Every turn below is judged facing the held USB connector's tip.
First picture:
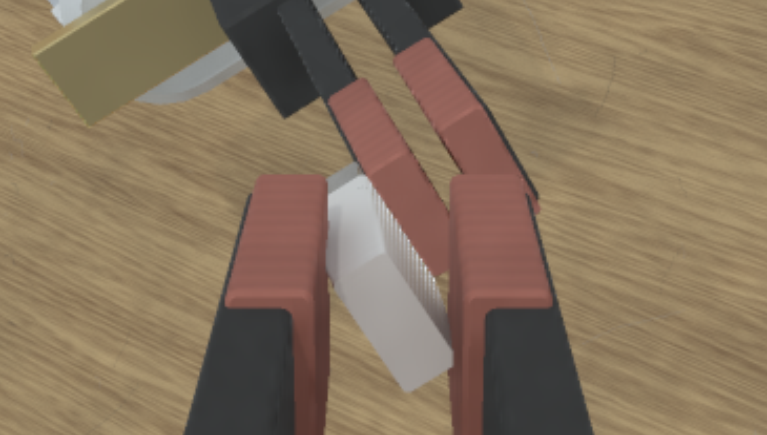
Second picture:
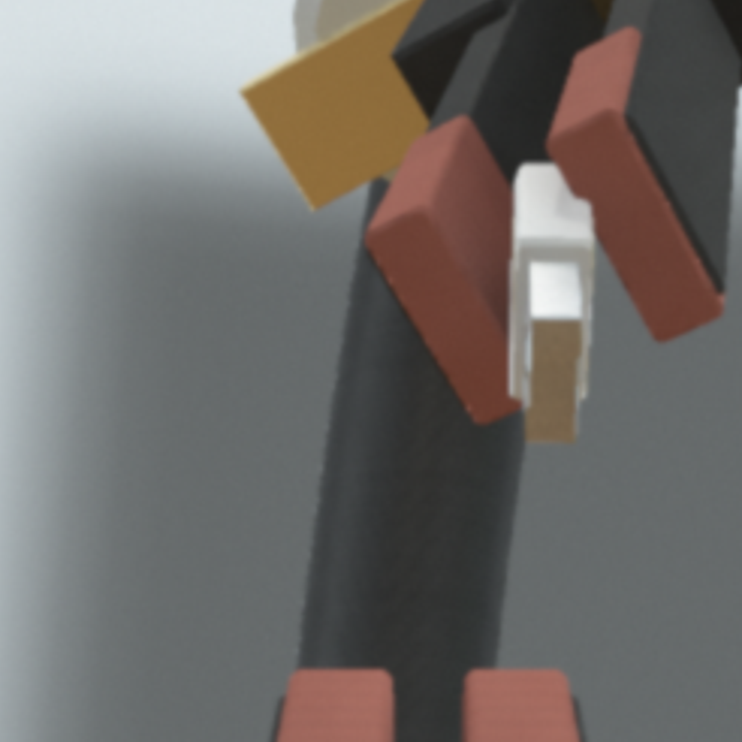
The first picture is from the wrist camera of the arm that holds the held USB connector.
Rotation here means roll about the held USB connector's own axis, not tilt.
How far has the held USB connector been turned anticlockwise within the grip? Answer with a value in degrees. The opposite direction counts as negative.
-32
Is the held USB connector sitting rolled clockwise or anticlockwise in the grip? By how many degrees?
32 degrees clockwise
